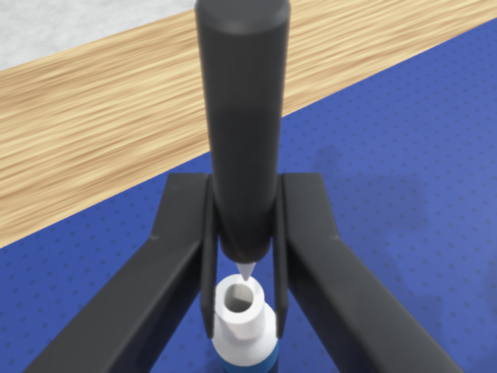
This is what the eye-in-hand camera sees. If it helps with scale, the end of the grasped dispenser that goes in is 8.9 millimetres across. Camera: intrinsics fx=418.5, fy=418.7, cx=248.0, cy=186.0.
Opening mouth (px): (238,297)
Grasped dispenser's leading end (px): (245,278)
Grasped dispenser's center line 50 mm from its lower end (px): (244,173)
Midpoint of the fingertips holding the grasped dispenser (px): (245,196)
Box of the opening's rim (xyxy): [222, 283, 254, 313]
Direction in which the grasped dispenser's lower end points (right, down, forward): [0.00, 0.61, 0.79]
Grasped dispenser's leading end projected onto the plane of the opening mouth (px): (248,293)
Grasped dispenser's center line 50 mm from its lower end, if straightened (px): (230,174)
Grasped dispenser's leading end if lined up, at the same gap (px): (235,283)
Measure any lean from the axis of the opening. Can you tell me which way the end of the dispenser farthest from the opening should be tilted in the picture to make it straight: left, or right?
Left
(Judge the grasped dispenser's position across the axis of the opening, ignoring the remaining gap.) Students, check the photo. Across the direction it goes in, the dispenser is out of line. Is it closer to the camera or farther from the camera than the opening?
Farther
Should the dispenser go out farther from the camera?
No
